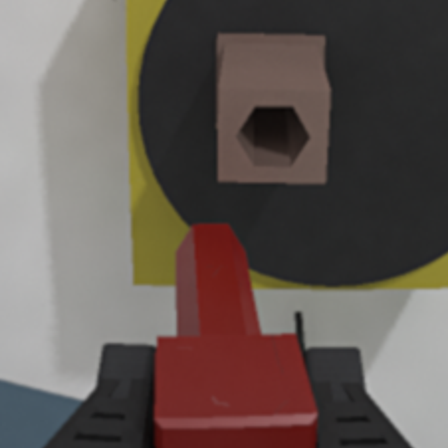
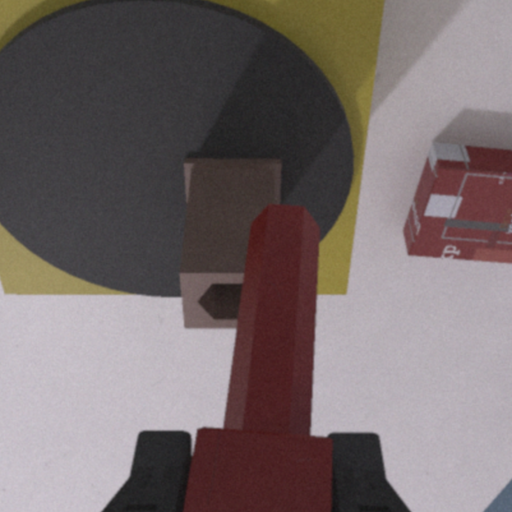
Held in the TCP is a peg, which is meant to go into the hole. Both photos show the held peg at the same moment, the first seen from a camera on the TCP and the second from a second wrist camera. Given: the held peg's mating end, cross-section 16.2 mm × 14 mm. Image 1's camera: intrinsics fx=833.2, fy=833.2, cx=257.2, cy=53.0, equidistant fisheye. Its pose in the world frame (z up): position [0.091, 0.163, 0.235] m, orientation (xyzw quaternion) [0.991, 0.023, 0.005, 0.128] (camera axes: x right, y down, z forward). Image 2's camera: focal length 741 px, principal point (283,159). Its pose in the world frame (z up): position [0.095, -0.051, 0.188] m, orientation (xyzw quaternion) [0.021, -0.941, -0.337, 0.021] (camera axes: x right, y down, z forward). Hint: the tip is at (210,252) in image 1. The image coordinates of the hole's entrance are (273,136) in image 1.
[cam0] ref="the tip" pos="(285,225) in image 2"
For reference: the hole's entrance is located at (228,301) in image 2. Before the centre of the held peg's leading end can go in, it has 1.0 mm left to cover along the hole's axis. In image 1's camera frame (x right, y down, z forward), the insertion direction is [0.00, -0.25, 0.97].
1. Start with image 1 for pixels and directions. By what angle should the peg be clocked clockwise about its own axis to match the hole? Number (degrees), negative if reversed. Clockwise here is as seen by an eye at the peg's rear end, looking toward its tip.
0

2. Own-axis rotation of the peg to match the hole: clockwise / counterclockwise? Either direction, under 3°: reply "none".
none

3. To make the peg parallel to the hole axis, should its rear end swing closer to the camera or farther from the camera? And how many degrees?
4° farther

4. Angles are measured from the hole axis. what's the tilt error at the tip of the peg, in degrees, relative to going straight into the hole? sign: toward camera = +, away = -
-4°

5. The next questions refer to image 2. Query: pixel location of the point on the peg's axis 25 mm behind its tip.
(277,314)

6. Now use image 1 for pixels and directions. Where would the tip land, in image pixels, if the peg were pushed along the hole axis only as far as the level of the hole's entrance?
(210,250)

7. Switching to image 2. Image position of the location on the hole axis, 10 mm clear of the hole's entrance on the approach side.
(227,333)

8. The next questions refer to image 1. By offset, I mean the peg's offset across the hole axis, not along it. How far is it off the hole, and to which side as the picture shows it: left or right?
13.3 mm to the left

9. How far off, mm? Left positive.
13.3 mm

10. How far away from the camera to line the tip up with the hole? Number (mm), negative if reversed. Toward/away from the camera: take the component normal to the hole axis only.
-28.7

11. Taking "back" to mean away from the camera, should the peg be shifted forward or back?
forward

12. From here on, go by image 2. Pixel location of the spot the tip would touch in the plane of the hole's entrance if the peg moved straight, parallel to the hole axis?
(285,222)

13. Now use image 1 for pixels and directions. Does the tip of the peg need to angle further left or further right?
Further right

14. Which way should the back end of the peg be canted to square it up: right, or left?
It should be canted left.

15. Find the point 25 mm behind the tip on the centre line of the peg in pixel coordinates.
(215,303)
